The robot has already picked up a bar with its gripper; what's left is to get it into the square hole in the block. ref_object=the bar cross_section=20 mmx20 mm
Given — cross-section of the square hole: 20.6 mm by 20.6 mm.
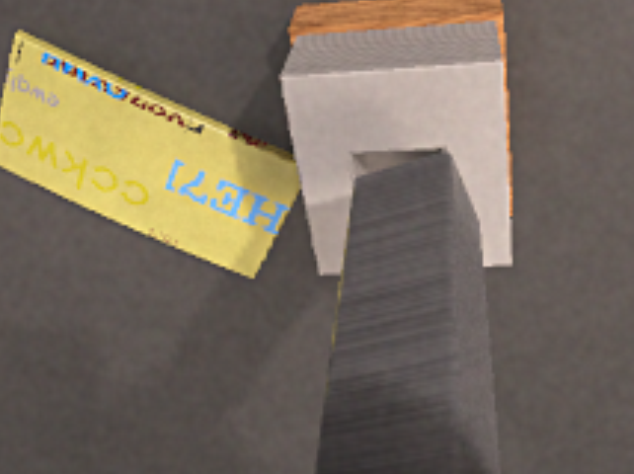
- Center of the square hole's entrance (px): (401, 191)
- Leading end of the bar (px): (417, 203)
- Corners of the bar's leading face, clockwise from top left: (351, 178), (449, 149), (481, 227), (389, 252)
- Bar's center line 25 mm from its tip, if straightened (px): (414, 287)
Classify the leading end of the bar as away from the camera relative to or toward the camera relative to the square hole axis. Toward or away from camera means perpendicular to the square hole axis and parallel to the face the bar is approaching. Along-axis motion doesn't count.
Toward
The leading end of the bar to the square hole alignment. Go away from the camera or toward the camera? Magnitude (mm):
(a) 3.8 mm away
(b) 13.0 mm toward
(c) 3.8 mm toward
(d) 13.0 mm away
d
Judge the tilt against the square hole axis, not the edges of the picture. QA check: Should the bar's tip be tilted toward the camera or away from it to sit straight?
The tip should be tilted 2° away from the camera.
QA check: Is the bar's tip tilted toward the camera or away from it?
The tip is tilted 2° toward the camera.
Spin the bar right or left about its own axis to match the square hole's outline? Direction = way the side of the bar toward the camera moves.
Right
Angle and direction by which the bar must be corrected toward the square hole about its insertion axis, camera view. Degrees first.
15° clockwise
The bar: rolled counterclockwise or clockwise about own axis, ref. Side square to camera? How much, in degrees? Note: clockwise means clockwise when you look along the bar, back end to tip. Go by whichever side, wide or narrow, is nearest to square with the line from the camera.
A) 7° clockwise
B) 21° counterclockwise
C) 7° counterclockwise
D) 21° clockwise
B
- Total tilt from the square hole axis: 2°
